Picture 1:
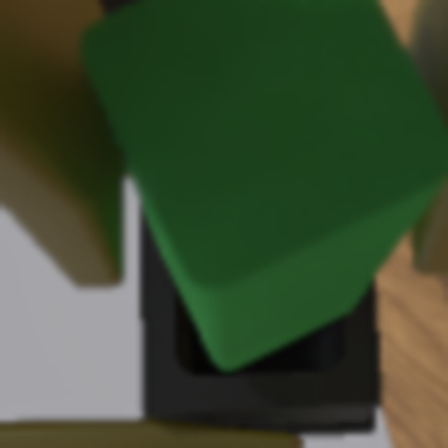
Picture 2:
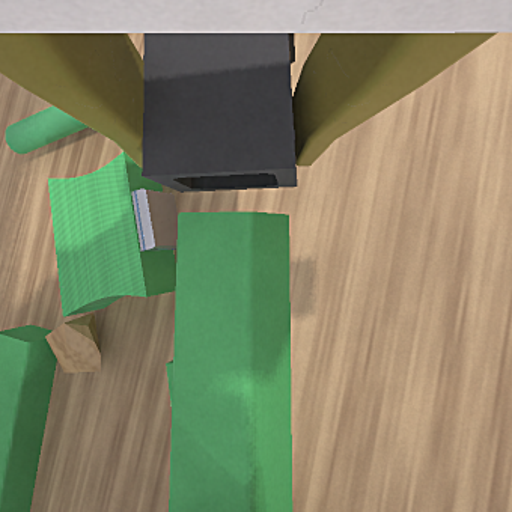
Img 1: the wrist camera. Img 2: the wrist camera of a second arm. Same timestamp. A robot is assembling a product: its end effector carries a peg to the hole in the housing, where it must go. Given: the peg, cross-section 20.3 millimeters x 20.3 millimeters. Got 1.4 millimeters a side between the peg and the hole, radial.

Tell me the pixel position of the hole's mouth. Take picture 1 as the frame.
(258, 289)

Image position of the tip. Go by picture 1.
(257, 271)

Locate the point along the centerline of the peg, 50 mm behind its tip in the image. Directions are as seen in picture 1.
(261, 203)

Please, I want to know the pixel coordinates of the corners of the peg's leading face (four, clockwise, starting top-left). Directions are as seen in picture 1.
(153, 236), (291, 170), (360, 306), (221, 375)

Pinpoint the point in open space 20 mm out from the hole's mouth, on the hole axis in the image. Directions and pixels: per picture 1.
(256, 263)

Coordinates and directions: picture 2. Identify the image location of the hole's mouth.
(229, 182)

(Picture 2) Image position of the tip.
(235, 213)

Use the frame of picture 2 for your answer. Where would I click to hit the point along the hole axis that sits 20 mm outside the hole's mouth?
(231, 267)

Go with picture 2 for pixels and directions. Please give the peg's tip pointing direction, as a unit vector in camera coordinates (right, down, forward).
[0.01, -0.98, 0.18]

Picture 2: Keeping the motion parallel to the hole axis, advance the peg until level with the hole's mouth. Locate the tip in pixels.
(234, 181)

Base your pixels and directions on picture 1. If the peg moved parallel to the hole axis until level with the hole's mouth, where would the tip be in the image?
(257, 280)

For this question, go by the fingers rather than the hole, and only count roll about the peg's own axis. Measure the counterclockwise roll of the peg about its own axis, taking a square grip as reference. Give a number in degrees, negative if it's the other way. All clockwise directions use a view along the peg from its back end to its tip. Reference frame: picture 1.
24

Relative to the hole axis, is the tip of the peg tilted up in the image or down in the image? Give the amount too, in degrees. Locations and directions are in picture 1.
Up, 2°

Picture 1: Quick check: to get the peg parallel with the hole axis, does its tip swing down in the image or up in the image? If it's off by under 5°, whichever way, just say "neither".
neither

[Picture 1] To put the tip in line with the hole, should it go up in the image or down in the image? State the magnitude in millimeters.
Down, 1 mm

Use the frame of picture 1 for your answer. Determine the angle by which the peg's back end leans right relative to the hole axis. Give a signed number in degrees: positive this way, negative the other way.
1

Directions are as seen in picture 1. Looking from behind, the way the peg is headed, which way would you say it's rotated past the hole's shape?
Counterclockwise.
